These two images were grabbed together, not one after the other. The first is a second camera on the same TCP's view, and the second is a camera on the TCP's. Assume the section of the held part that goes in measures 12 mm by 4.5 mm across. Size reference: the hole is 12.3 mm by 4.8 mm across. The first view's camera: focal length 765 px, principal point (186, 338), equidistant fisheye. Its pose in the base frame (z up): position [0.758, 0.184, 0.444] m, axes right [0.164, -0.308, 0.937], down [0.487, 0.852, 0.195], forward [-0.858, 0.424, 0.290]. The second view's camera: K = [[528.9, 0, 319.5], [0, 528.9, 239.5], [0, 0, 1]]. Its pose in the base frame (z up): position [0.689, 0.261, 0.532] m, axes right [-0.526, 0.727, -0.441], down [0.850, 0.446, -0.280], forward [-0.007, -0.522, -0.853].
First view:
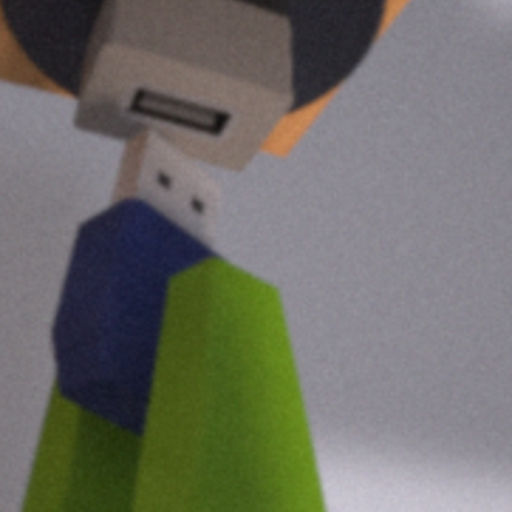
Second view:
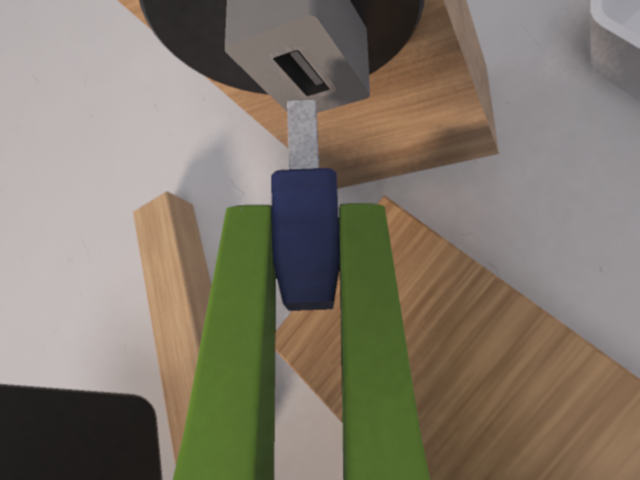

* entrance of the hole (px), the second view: (302, 74)
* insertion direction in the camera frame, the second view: [-0.02, -0.95, 0.32]
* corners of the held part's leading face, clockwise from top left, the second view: (286, 99), (316, 98), (317, 131), (292, 132)
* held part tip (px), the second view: (303, 116)
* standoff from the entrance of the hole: 8 mm
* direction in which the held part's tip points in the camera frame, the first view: [0.14, -0.87, 0.48]

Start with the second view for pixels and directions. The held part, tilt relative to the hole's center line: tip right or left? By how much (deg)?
left, 1.2°
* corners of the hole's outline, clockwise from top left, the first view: (137, 86), (233, 114), (218, 137), (126, 111)

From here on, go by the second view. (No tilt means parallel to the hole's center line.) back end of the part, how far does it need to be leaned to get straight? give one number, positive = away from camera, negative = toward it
-5.7°

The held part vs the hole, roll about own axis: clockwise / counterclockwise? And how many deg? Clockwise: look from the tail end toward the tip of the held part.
clockwise, 25.0°

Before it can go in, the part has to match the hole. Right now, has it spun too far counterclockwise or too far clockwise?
clockwise
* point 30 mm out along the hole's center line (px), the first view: (162, 333)
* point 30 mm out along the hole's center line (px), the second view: (304, 241)
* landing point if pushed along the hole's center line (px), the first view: (178, 112)
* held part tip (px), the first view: (174, 163)
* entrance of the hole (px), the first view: (179, 112)
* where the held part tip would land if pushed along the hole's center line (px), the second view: (302, 74)
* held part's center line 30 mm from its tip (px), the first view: (129, 398)

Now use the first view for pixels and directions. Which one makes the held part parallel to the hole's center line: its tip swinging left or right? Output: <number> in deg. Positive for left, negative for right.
4.9

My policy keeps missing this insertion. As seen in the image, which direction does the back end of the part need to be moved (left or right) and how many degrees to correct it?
Right, 4.9 degrees

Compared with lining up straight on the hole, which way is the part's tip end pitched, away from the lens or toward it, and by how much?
Away from the lens, 3.1°
